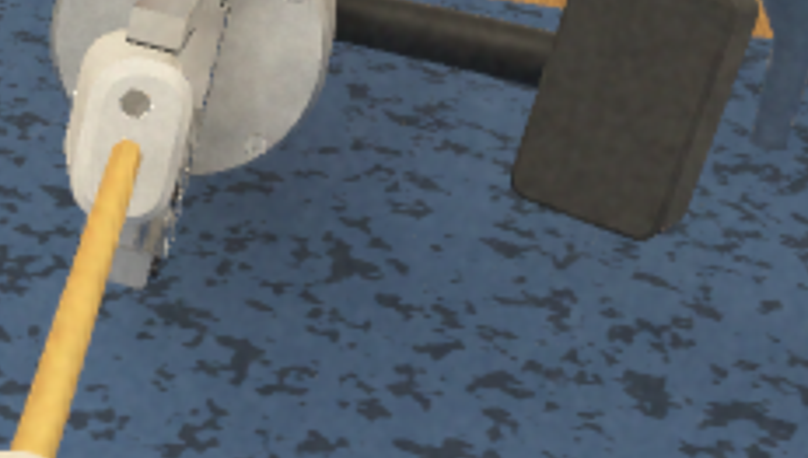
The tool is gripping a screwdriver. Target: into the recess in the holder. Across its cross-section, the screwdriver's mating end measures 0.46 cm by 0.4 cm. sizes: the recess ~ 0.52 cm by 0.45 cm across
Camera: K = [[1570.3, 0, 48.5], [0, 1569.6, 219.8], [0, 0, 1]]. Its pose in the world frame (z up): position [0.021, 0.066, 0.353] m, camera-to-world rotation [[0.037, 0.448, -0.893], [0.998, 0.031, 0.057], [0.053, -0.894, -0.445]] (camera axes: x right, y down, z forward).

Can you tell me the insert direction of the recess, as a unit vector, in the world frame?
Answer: [-0.99, 0.00, -0.11]
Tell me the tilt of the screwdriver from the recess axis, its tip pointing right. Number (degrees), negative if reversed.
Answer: +13.2
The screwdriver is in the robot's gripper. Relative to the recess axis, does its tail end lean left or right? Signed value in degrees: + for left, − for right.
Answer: +13.2
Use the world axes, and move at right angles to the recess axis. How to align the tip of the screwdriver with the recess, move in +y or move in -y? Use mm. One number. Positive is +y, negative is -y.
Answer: +3.7
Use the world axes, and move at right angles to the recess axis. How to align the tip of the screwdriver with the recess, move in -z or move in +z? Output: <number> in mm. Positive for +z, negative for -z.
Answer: -0.3
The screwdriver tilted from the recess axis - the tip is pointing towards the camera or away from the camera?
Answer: towards
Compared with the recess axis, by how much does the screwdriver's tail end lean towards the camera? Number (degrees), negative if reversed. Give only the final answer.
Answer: -1.6
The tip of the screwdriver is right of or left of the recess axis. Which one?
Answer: left
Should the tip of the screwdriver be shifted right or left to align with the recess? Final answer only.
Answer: right
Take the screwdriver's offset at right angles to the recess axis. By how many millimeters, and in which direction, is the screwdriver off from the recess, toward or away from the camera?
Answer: 1.6 mm toward the camera
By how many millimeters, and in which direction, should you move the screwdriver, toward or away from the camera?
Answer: 1.6 mm away from the camera
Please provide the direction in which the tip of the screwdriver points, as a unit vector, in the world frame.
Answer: [-0.98, 0.20, 0.00]
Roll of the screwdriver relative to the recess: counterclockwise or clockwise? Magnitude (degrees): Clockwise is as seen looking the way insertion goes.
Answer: Can't tell exactly from this view: somewhere between 21.0 degrees clockwise and 10.0 degrees counterclockwise. A closer look or another angle would help.
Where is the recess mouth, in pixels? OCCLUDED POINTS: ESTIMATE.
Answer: (135, 104)
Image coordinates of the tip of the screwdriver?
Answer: (127, 152)
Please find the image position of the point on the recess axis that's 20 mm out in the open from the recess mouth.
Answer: (147, 141)
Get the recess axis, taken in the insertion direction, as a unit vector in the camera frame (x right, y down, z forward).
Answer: [-0.04, -0.35, 0.94]
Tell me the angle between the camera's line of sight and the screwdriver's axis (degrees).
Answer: 24.3
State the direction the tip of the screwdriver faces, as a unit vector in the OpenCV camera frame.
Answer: [0.17, -0.43, 0.89]
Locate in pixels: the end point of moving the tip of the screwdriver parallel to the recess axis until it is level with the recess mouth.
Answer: (112, 101)
